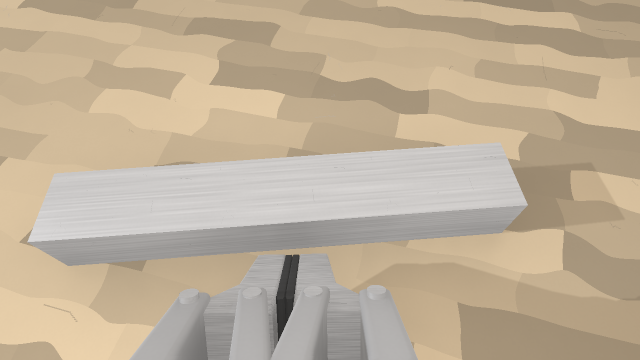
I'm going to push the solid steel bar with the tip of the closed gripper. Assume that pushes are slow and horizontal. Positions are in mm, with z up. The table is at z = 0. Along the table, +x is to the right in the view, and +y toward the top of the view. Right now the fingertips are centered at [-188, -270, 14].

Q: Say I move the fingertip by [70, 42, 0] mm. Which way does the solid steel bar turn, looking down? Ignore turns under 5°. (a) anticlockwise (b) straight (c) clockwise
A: a

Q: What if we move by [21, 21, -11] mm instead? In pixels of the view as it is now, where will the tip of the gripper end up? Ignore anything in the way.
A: [354, 240]

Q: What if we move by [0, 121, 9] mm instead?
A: [302, 33]
